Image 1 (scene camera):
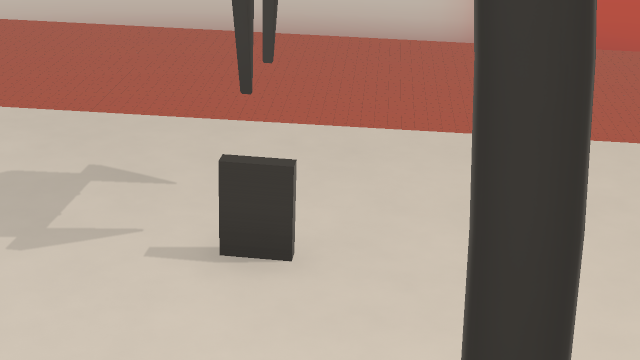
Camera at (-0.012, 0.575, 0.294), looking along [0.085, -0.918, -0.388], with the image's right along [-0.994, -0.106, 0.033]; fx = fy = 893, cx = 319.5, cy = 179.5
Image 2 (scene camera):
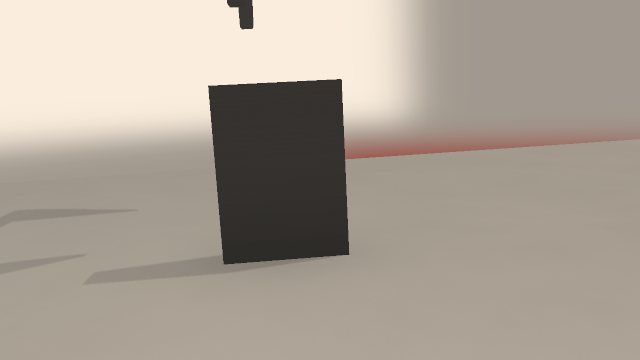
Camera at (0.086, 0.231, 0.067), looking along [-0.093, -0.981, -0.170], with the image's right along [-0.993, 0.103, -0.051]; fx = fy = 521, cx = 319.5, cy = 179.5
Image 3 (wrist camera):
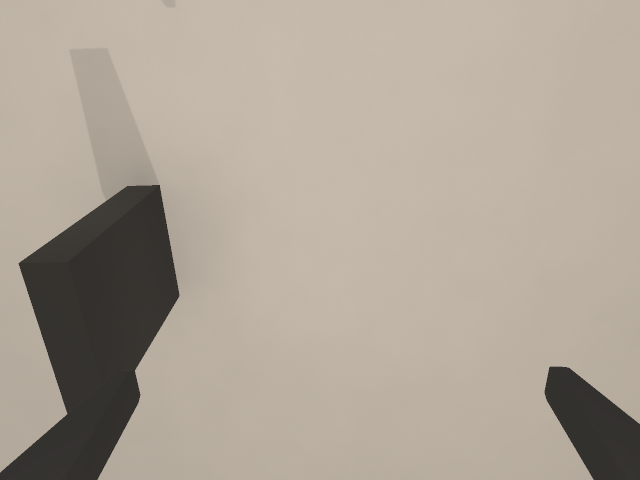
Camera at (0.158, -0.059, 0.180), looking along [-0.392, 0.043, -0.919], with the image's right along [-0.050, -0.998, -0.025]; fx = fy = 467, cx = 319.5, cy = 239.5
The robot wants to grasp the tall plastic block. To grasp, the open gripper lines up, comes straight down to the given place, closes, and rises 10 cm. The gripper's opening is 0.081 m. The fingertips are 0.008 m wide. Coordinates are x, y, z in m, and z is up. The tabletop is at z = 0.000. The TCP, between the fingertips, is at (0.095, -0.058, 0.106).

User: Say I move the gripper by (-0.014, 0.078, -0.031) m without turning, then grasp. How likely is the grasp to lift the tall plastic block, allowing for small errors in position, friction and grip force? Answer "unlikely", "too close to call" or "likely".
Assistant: unlikely

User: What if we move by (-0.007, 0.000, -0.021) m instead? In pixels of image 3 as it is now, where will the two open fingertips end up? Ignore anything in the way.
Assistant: (176, 346) and (507, 343)

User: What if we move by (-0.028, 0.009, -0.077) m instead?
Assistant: (208, 304) and (424, 301)

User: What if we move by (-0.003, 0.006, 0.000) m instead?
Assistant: (113, 394) and (515, 392)

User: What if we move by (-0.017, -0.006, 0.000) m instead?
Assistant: (181, 446) and (564, 445)

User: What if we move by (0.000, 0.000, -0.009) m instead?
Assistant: (152, 356) and (529, 352)

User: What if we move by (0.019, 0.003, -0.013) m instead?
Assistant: (130, 269) and (519, 263)
